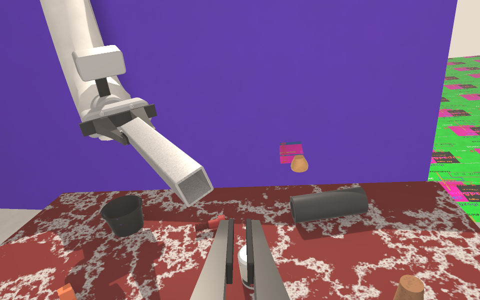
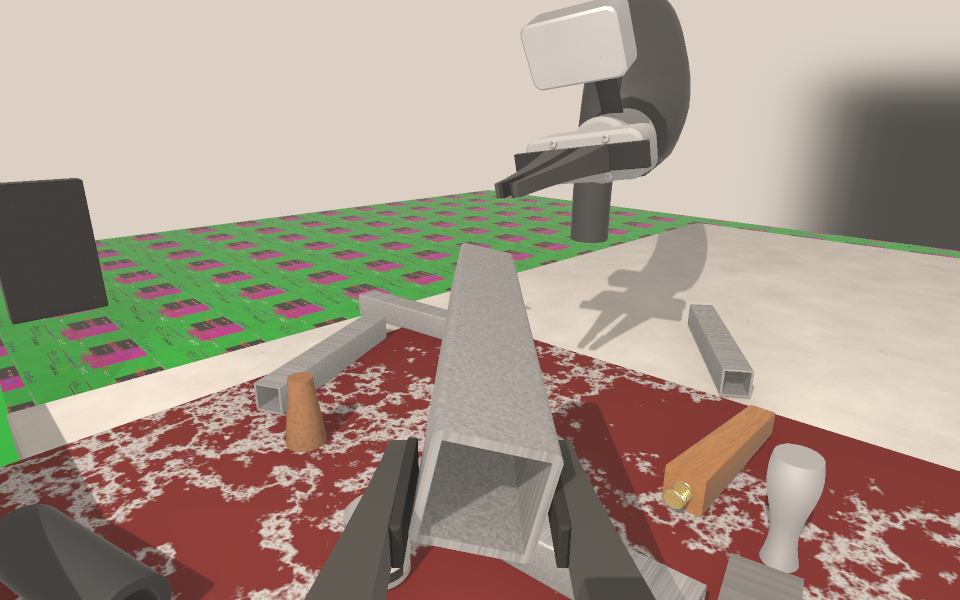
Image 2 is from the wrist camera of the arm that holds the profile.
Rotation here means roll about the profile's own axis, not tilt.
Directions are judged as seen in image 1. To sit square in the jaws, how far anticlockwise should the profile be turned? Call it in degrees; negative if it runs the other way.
-13
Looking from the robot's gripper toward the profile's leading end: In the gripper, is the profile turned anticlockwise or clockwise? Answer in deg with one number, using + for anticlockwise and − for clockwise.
-13
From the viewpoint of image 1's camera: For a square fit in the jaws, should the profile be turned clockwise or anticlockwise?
clockwise
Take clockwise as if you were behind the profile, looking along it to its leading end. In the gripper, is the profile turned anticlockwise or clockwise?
clockwise
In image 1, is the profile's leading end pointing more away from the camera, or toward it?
toward
